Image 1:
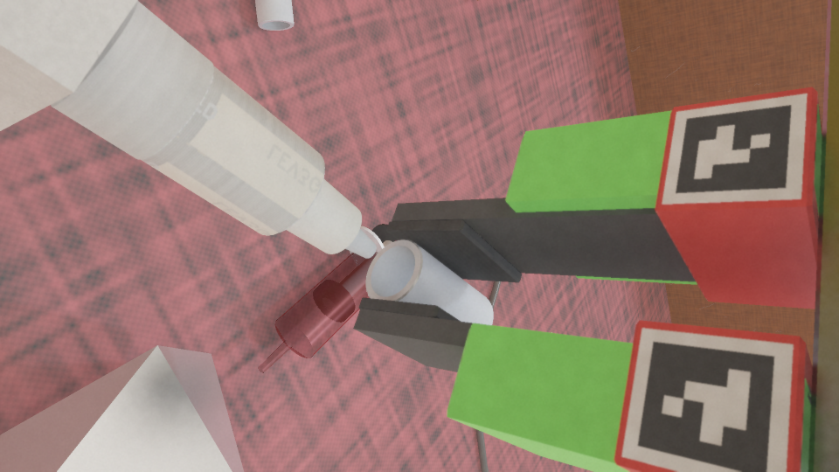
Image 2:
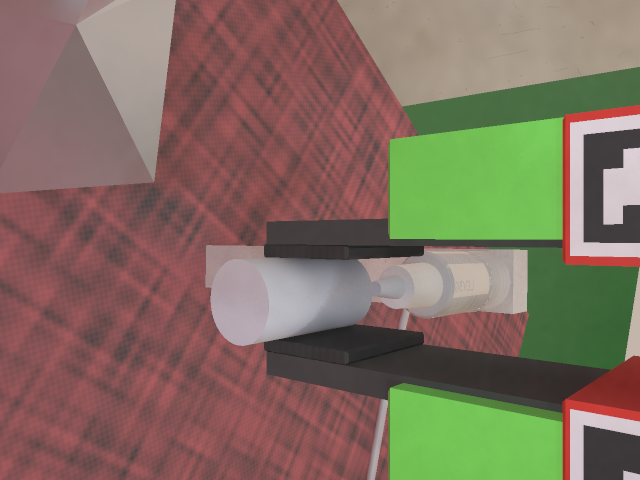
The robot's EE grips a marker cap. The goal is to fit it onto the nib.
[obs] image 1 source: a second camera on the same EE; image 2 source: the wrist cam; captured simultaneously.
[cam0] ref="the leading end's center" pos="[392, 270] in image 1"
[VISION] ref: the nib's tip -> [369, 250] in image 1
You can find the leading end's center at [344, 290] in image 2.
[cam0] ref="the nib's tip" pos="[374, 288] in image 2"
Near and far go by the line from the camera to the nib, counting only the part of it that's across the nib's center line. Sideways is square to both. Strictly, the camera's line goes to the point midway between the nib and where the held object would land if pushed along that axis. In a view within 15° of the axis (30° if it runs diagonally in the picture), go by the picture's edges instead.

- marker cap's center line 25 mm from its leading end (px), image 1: [458, 315]
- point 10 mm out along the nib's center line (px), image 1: [401, 273]
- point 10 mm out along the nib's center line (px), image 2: [346, 291]
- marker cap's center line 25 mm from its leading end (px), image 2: [253, 300]
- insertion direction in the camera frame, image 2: [0.64, 0.02, 0.76]
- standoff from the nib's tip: 9 mm
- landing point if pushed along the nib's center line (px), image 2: [369, 288]
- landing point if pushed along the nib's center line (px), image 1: [364, 250]
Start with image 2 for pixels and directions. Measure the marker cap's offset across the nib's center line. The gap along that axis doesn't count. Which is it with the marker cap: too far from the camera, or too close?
Too far from the camera, 1 mm.
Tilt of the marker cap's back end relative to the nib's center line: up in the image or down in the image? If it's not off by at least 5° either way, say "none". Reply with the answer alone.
none
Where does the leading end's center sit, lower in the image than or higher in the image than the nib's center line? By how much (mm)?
0 mm
